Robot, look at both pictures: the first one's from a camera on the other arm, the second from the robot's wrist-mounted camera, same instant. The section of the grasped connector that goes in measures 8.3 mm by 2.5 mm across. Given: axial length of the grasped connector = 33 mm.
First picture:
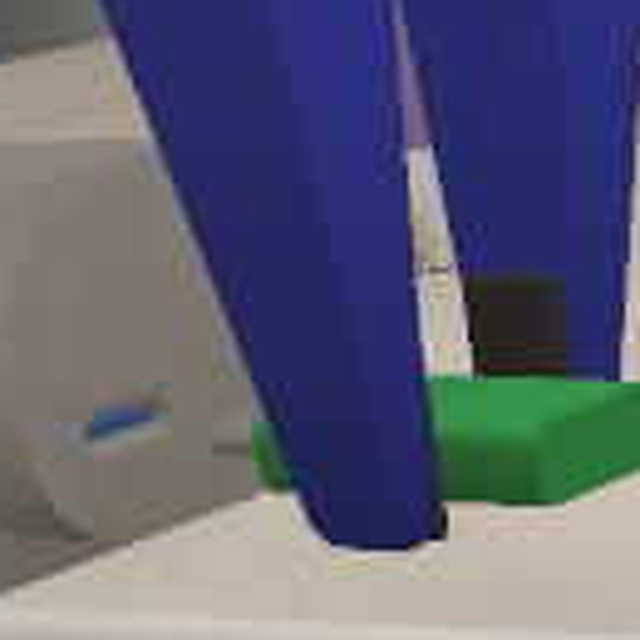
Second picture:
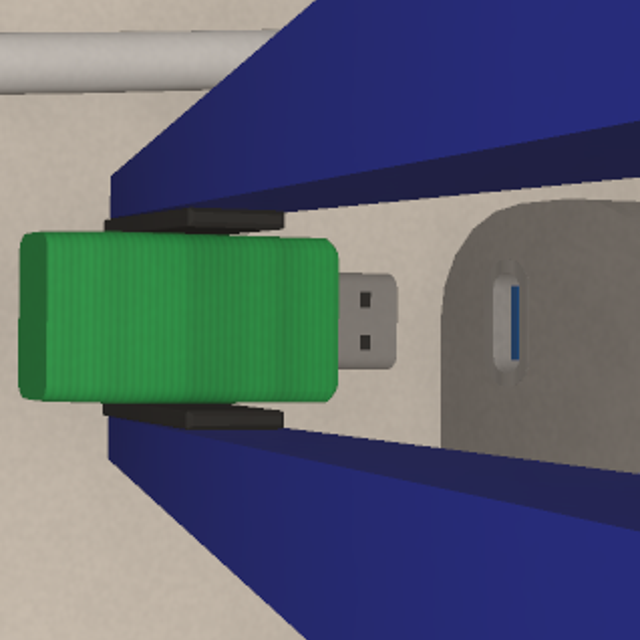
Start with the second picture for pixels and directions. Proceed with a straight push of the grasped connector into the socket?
Yes. It's lined up and straight, so slide it straight in.
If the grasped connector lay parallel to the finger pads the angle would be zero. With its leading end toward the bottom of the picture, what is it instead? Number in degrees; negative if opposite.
0
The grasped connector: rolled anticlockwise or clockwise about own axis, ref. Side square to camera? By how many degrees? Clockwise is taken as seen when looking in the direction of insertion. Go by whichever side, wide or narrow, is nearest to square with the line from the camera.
0°
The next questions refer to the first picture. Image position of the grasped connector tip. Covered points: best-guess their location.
(246, 428)
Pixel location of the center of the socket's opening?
(128, 426)
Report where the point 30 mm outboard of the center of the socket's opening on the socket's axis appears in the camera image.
(428, 438)
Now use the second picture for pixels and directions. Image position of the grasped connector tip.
(389, 321)
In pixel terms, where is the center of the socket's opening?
(506, 323)
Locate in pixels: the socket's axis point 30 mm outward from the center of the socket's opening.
(204, 318)
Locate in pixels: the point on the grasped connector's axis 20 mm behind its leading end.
(181, 318)
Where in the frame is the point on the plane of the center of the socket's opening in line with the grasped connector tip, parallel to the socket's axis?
(508, 323)
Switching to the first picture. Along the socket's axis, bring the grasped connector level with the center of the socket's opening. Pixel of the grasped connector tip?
(128, 423)
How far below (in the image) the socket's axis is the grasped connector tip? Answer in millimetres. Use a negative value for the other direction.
0
